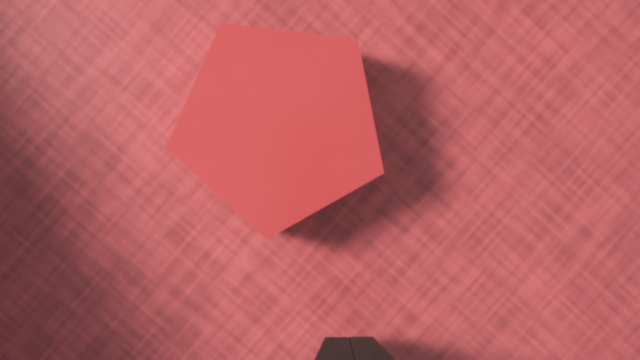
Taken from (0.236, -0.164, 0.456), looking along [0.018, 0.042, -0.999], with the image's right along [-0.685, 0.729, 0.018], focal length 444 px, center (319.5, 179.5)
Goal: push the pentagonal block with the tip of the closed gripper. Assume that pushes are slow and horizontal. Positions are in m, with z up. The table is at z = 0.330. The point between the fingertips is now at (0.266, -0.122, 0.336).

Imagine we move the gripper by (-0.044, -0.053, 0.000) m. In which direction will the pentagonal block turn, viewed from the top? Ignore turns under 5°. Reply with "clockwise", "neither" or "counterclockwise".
counterclockwise
